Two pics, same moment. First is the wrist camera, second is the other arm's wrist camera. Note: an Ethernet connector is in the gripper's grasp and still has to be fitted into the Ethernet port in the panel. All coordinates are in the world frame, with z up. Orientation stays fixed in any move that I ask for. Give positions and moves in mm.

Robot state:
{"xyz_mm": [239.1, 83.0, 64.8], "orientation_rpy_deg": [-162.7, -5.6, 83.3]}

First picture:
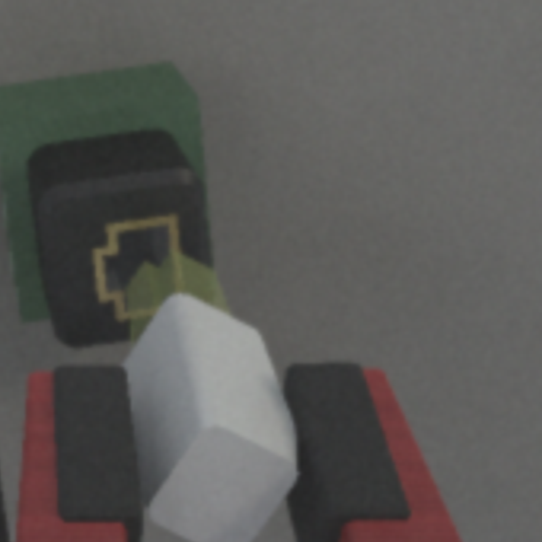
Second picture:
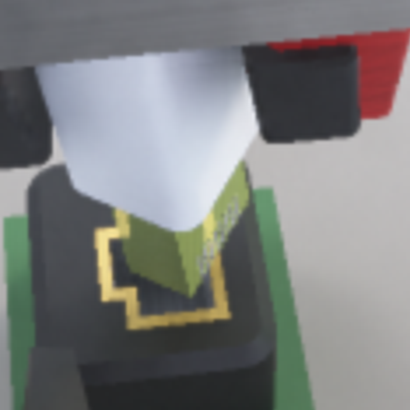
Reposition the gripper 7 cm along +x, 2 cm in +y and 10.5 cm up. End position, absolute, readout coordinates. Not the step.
[309.1, 103.0, 169.8]
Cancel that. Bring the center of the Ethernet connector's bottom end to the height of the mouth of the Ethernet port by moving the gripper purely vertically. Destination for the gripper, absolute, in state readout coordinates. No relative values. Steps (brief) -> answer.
Now at [239.1, 83.0, 64.8]
Move by [0.0, 0.0, -5.4]
x: 239.1 + 0.0 = 239.1
y: 83.0 + 0.0 = 83.0
z: 64.8 - 5.4 = 59.4
=> [239.1, 83.0, 59.4]
